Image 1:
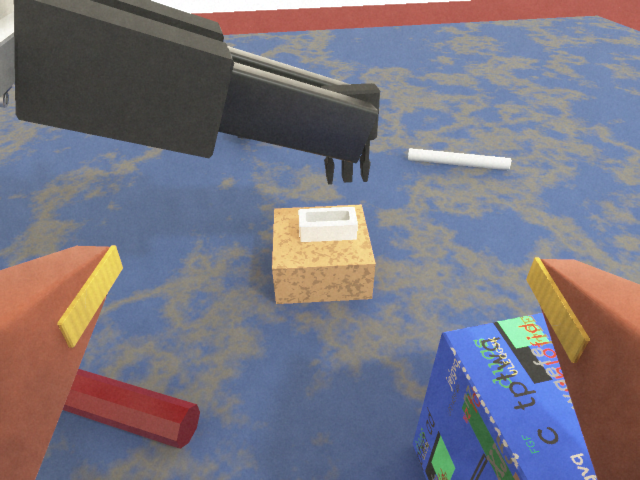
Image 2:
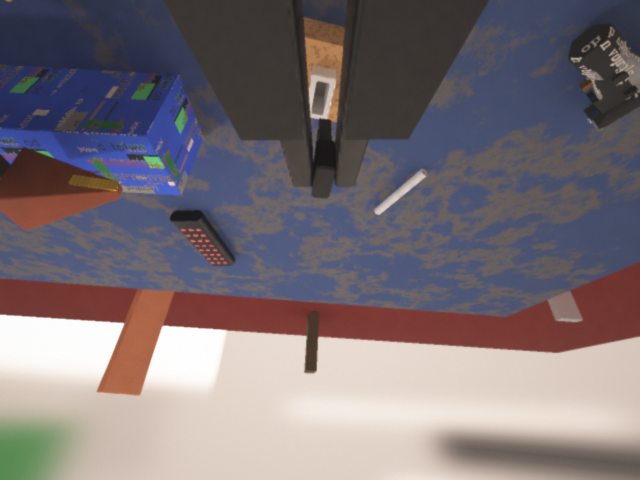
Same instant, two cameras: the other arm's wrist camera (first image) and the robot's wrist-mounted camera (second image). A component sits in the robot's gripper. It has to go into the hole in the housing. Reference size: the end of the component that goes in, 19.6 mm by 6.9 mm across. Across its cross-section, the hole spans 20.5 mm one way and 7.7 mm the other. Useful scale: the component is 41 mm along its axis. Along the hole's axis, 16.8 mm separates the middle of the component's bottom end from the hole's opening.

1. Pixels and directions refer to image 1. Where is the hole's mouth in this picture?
[327, 216]
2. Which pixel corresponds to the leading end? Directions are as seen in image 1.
[346, 179]
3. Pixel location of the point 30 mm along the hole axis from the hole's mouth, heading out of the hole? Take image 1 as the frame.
[327, 158]
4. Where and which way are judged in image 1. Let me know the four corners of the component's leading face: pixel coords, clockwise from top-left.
[326, 176], [364, 174], [367, 181], [328, 184]
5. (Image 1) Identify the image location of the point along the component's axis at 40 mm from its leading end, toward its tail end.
[349, 89]
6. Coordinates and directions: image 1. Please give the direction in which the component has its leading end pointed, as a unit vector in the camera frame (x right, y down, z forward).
[0.01, 0.80, 0.61]
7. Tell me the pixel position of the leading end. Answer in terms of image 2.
[322, 132]
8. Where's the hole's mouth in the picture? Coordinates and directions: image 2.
[319, 99]
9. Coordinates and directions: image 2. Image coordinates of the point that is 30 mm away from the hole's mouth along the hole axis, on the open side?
[317, 132]
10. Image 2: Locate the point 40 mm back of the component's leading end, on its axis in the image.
[323, 183]
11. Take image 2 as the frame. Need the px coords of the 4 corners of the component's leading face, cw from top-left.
[319, 118], [331, 119], [326, 144], [315, 143]
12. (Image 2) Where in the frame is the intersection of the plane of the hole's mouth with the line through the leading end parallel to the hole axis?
[324, 114]
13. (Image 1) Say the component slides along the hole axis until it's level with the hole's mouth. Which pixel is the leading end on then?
[345, 209]
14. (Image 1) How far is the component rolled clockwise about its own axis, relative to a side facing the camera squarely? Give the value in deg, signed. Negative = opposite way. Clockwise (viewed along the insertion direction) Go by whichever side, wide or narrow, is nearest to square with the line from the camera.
-10
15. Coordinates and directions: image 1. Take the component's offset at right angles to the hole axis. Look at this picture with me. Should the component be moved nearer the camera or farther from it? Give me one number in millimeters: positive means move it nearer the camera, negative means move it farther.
+5.1 mm
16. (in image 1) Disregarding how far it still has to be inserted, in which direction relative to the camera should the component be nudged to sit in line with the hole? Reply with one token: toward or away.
toward
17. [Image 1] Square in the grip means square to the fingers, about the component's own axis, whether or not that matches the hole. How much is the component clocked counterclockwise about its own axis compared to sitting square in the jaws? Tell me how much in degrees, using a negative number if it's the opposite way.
-8
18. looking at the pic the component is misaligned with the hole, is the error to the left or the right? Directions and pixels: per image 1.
to the right
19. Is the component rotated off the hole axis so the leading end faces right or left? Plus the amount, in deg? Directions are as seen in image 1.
0°
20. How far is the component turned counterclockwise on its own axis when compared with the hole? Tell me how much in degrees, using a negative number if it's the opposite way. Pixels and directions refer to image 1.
3
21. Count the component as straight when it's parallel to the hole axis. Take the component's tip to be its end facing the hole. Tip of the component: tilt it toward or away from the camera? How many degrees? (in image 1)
Away, 2°
